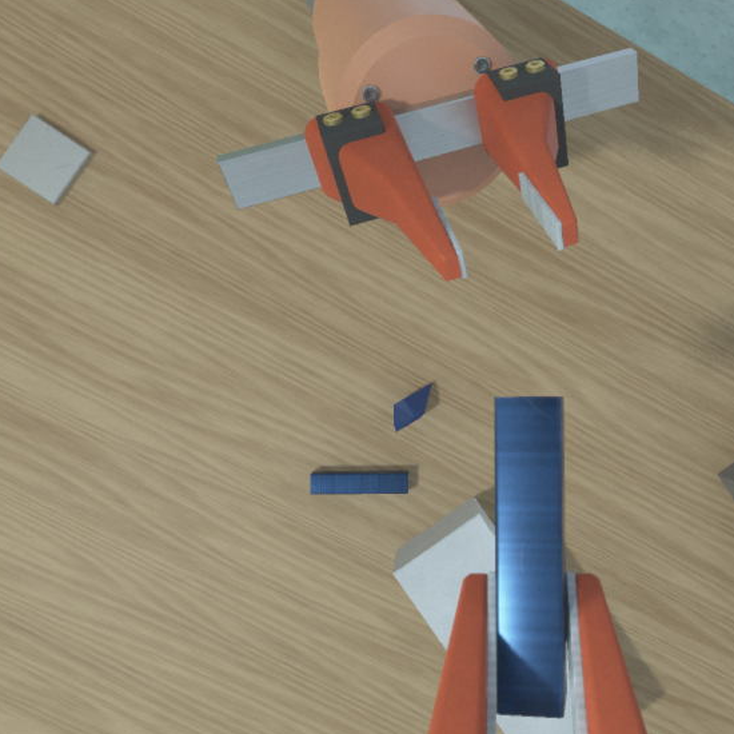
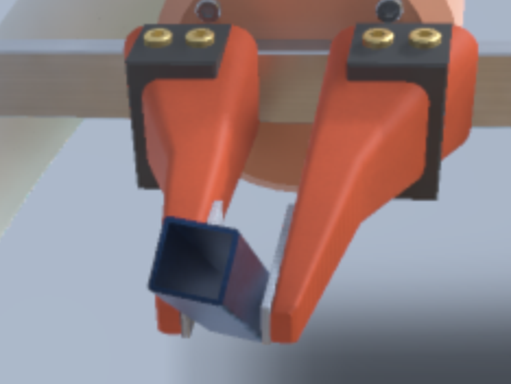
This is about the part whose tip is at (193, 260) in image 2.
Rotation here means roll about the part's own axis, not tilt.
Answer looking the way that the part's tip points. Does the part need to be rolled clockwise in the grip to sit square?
Yes
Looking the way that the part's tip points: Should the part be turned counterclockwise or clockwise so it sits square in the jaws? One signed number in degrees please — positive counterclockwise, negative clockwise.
-8.3
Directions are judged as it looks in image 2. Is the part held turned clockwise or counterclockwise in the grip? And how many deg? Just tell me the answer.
8.3° clockwise
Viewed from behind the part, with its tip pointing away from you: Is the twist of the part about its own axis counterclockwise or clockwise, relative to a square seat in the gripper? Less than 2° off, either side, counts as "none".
Counterclockwise
